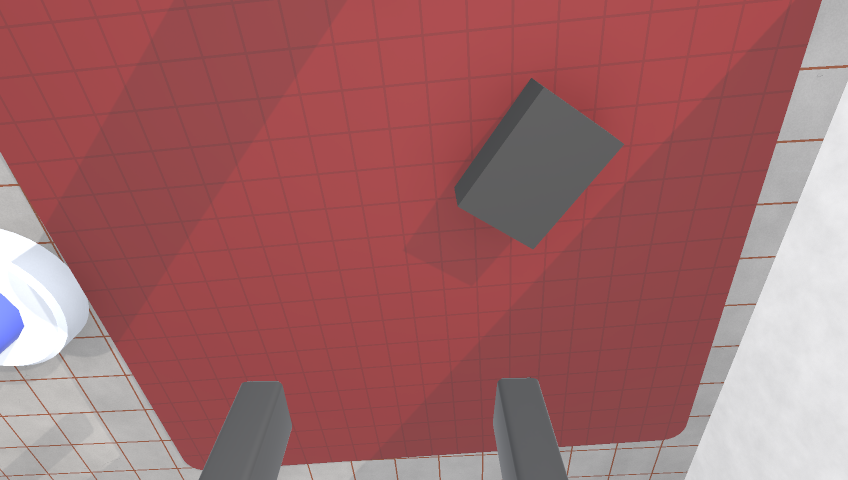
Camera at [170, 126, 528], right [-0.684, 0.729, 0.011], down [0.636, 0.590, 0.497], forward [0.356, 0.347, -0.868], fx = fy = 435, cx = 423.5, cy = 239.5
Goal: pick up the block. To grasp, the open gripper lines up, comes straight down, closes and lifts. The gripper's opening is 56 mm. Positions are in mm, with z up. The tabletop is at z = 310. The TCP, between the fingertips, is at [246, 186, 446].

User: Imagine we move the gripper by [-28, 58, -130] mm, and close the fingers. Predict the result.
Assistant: It slips out as the fingers close.
